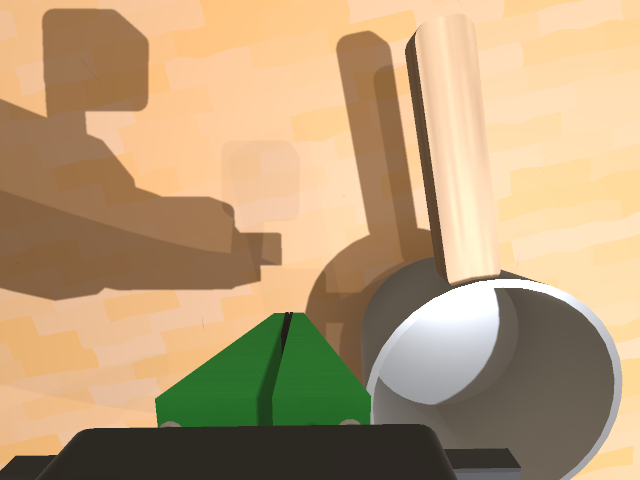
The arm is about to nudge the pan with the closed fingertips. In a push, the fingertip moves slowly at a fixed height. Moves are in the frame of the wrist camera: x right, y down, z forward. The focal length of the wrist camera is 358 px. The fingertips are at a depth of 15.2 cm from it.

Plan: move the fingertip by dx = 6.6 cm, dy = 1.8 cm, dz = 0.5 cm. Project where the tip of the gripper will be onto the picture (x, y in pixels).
(439, 363)

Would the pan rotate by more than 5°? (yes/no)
no
